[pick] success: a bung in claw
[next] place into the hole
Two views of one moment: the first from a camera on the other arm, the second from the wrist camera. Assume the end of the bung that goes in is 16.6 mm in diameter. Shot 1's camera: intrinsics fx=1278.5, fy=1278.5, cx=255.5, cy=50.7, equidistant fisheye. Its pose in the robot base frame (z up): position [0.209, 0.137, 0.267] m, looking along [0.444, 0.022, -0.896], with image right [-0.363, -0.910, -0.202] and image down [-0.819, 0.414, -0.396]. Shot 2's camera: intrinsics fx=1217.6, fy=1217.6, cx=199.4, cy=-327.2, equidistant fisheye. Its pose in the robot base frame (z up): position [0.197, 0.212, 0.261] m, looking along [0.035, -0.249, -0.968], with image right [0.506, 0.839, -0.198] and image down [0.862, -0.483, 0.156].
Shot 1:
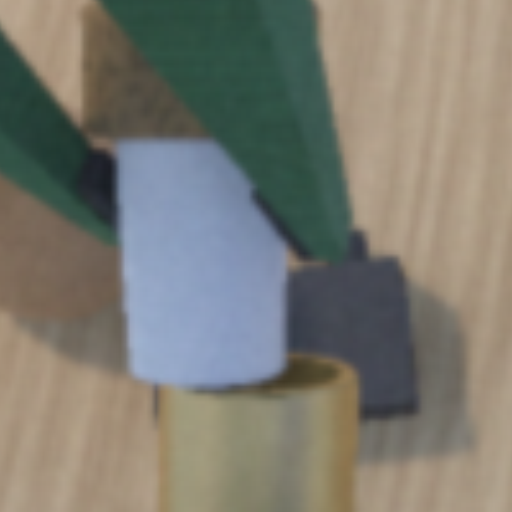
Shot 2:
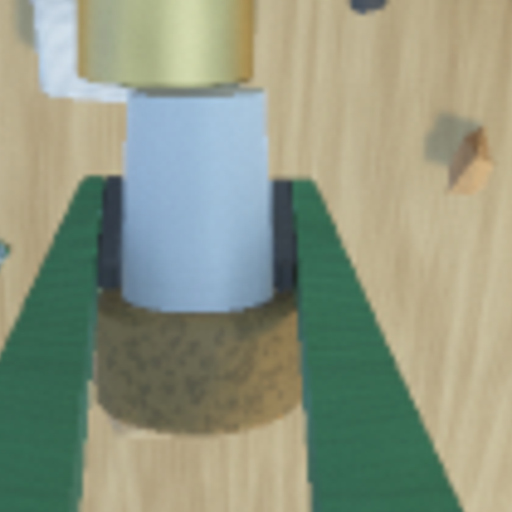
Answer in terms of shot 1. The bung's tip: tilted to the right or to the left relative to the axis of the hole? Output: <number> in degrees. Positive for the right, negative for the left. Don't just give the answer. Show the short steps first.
Tip at (207,368)
20 mm back along its center line: (202,168)
If it were straight, that would be at (208,167)
The difference has a component of 5.8 px to the left
At about 10.23 px/mm, that's 5.8 / 10.23 = 0.6 mm
Its tail end leans asin(0.6 / 20) = 2° that way, so its tip points to the right
Answer: 2
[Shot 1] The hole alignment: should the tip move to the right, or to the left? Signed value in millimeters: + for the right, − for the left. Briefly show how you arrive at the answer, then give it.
Tip at (207,368), hole at (258,371)
Gap along the axis ≈ 0.9 mm
Pushed straight in, it lands at (206,376)
Its miss has a component of 51.7 px to the left
Scale that way ≈ 9.97 px/mm
Offset = 51.7 / 9.97 = 5.2 mm
Answer: 5.2
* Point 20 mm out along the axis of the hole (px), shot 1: (260,175)
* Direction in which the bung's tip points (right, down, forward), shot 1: [0.02, 1.00, -0.01]
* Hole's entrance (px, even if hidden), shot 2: (164,78)
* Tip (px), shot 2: (195,91)
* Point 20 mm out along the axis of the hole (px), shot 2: (163,246)
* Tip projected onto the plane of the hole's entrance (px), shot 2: (195,83)
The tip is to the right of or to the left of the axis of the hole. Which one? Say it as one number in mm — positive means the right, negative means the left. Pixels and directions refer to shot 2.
3.5
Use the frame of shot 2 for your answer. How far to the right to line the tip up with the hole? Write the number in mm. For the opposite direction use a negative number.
-3.5
